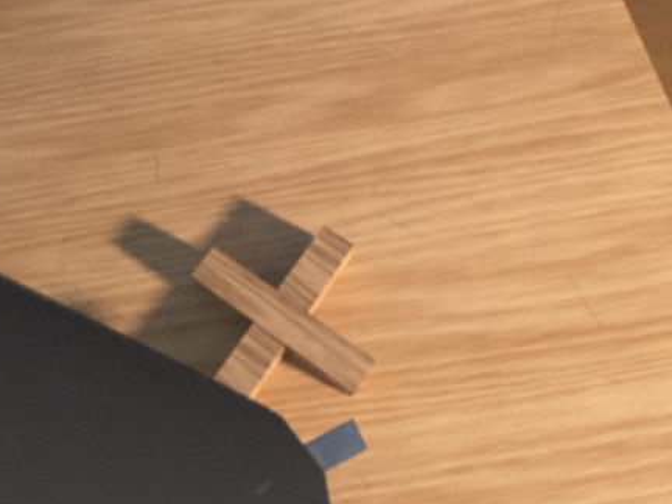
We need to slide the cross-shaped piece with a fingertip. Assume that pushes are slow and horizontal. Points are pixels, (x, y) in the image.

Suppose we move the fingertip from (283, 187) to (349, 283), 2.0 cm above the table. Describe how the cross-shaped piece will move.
It slides, and turns clockwise by about 35° (seen from above).

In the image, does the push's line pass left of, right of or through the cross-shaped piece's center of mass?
Right of it
